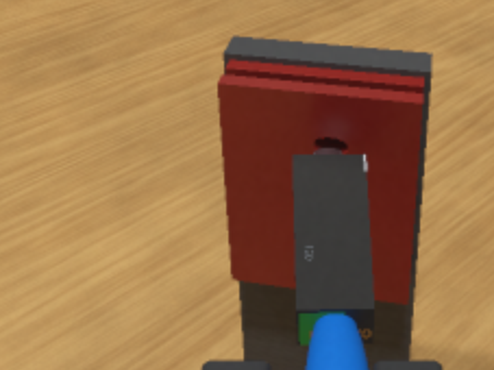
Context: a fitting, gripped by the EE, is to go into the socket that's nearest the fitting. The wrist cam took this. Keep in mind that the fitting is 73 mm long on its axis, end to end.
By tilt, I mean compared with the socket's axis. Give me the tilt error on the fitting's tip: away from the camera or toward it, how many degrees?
Away from the camera, 2°
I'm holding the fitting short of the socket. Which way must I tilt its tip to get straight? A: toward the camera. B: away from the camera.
A
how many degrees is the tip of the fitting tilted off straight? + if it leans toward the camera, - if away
-2°
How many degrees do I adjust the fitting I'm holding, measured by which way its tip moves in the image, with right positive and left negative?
10°
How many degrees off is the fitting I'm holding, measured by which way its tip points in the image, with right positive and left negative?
-10°
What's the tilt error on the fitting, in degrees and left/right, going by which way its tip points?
10° left
